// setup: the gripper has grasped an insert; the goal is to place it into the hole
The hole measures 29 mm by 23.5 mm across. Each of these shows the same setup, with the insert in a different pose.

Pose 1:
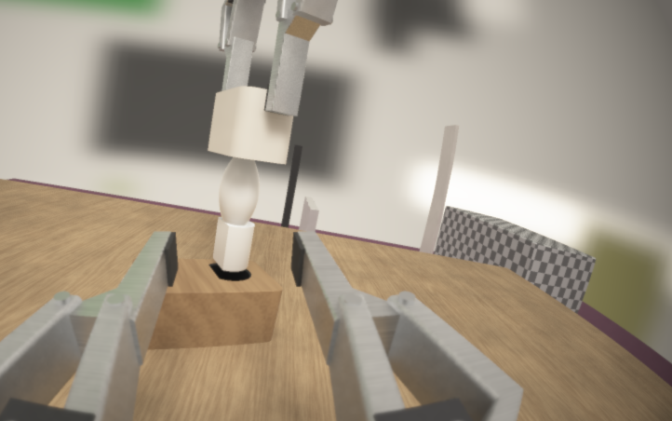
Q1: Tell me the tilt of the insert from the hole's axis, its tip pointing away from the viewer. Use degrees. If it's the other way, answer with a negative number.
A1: 0.0
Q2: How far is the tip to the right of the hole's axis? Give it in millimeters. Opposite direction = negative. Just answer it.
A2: -0.6
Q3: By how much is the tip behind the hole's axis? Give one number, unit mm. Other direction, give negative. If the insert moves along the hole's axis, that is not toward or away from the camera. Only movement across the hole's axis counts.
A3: -0.2
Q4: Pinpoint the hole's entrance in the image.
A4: [227, 271]

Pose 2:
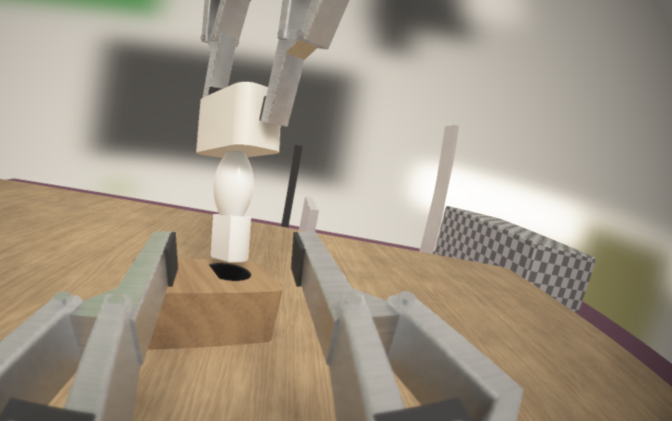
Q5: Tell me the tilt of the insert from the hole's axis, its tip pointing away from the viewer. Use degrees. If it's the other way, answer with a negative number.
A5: -10.7
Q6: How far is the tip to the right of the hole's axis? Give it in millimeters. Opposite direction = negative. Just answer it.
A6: -0.8
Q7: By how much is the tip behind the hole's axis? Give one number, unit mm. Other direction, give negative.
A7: 2.2
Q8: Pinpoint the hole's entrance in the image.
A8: [227, 271]

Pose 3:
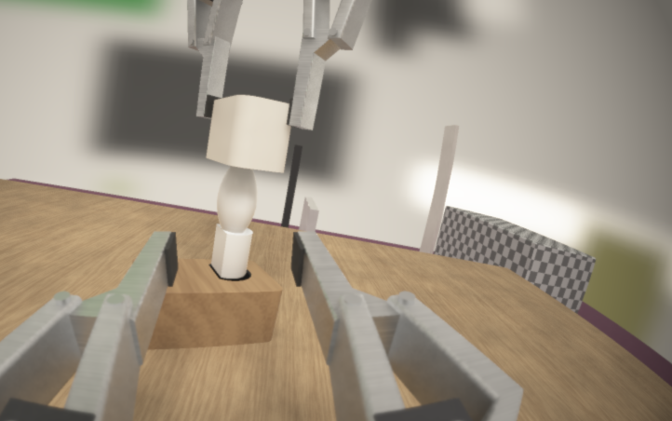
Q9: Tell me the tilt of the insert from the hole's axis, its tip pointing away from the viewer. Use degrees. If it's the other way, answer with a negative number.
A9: 0.0
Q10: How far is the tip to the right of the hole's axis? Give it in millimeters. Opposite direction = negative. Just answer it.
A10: -1.1
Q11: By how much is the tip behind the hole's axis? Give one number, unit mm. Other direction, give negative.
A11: -0.2
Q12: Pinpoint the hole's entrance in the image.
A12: [227, 271]

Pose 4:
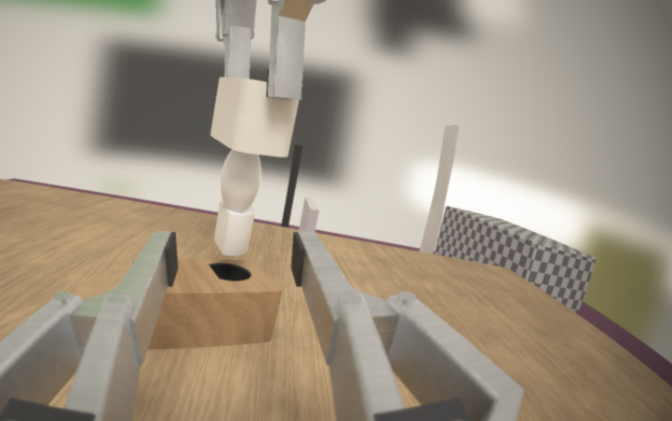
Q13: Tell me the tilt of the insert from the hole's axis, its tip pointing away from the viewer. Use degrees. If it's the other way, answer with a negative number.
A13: 8.3
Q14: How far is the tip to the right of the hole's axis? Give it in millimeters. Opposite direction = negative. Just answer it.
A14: -2.0
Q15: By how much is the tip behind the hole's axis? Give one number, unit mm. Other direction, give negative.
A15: 9.3
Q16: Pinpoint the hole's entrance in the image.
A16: [227, 271]

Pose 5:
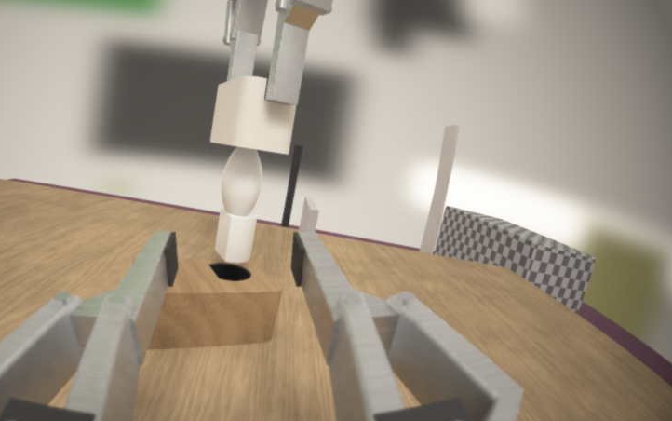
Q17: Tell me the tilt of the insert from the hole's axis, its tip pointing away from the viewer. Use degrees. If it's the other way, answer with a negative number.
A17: 0.0
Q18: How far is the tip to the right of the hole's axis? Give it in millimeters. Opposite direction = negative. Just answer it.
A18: 0.0
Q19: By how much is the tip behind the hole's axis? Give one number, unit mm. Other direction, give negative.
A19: 0.0
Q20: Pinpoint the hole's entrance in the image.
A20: [227, 271]
